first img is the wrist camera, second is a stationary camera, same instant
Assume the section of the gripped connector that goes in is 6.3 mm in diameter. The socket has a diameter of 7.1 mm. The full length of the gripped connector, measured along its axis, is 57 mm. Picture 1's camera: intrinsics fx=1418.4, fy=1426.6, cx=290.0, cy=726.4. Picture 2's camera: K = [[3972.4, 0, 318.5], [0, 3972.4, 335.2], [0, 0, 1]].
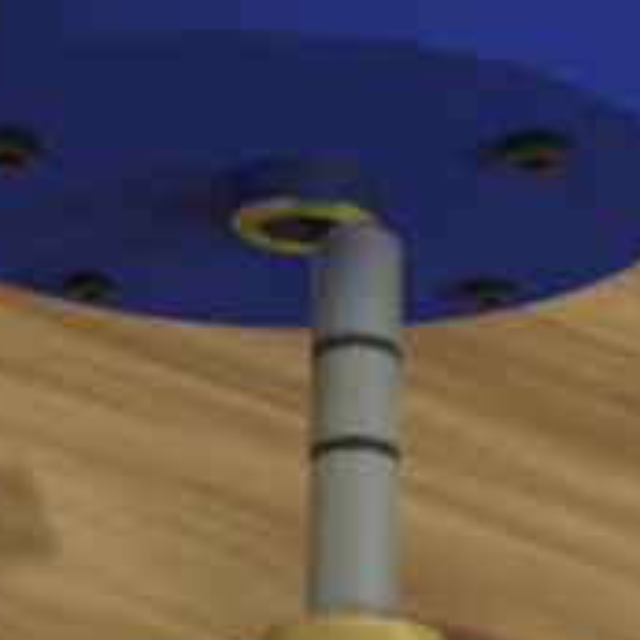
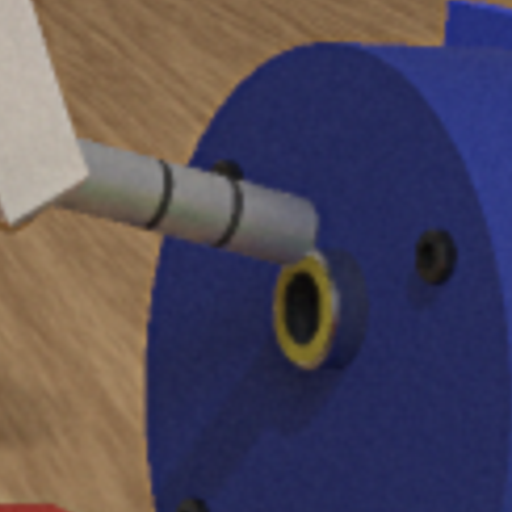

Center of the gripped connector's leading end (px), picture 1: x=357, y=238
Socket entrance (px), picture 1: x=303, y=229
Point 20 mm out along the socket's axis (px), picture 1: x=297, y=487
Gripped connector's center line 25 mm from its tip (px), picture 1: x=352, y=570
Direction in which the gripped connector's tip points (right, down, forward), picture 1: [0.03, -0.98, 0.20]
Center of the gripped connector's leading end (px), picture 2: x=304, y=234
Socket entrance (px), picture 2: x=302, y=308
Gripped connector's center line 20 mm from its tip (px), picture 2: x=120, y=186
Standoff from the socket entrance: 3.2 mm
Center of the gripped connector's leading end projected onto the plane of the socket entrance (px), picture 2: x=334, y=234
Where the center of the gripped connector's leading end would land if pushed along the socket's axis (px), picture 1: x=358, y=194
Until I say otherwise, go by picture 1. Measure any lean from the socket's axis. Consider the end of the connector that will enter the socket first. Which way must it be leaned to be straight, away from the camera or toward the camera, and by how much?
Toward the camera, 11.8°
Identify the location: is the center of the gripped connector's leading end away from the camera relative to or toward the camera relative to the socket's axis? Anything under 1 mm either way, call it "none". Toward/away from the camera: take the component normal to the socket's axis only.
Toward
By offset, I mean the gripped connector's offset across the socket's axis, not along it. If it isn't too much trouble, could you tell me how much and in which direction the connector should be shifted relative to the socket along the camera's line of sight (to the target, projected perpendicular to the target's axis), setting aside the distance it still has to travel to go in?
7.8 mm away from the camera
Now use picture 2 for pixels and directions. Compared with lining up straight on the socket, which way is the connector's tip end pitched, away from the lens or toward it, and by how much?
Away from the lens, 2.6°
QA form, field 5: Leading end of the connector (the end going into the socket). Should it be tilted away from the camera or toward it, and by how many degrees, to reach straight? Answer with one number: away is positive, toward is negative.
-2.6°
